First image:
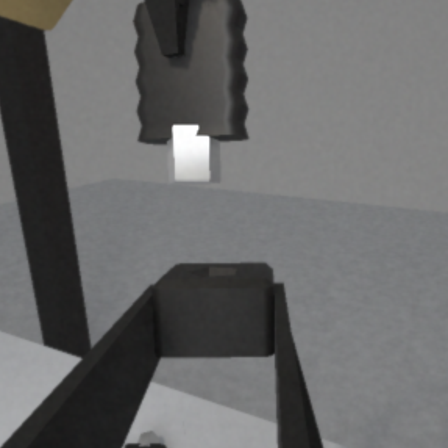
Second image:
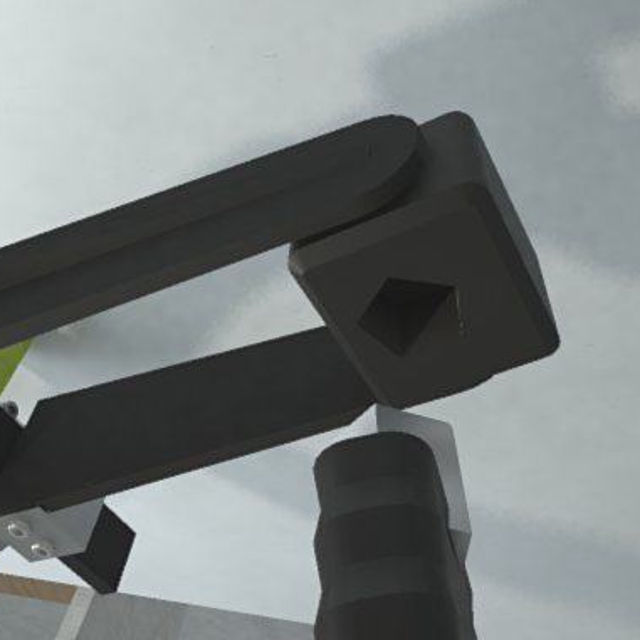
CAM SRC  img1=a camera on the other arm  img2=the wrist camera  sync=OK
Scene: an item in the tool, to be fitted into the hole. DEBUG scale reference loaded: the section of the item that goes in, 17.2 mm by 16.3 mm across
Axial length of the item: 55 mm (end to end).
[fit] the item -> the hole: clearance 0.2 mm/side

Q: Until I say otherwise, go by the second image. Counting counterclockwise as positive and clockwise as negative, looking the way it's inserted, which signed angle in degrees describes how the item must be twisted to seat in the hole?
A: 13°

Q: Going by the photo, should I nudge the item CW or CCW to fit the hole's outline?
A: Nudge it 13° CCW.

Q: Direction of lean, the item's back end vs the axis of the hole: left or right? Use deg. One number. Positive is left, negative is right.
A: -3

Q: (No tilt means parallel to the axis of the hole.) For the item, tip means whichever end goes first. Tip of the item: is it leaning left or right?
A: Left.

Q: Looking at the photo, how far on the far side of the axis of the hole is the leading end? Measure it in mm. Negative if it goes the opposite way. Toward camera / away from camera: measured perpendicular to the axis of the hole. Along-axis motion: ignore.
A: -3.9

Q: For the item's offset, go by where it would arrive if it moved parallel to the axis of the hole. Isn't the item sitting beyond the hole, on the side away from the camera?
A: No
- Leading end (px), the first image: [194, 182]
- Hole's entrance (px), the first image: [213, 271]
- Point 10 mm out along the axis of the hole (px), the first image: [213, 242]
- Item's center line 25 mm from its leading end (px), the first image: [192, 103]
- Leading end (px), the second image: [390, 449]
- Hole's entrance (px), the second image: [412, 317]
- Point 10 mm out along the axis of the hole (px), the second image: [416, 361]
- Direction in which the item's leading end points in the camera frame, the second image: [-0.05, -0.57, 0.82]
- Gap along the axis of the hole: 29.8 mm
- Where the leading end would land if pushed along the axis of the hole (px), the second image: [385, 300]
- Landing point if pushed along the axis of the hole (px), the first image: [197, 273]

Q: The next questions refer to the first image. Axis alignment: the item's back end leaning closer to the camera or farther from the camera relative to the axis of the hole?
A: Farther
